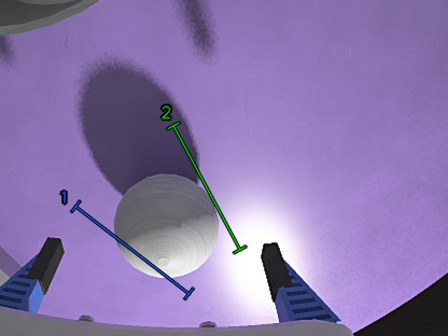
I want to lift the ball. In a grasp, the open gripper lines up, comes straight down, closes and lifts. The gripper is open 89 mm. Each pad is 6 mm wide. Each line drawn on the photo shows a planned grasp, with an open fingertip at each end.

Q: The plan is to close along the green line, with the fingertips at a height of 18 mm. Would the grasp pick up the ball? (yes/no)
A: no
